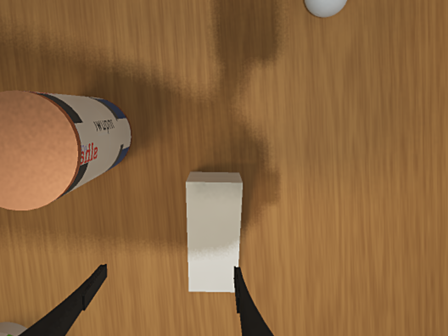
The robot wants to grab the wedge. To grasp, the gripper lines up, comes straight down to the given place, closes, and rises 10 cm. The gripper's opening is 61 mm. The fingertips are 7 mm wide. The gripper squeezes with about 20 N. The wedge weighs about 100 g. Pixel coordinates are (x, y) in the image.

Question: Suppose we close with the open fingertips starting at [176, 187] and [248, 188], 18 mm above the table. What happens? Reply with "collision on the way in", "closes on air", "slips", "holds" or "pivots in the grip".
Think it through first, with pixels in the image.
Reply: Way in: clear.
The fingers overlap it by 23 mm from their tips.
Width at the pads: 43 mm
Once gripped, the pads press on it head-on.
Weight: about 100 g
Center of mass: [213, 220], 29 mm horizontally from the middle of where it's gripped
The pads can hold that.
Answer: holds
